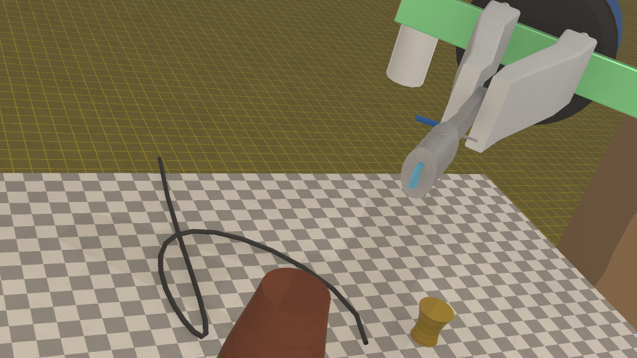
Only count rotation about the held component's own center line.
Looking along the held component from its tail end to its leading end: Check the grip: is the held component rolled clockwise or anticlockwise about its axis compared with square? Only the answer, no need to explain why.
Clockwise
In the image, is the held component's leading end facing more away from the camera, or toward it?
Toward
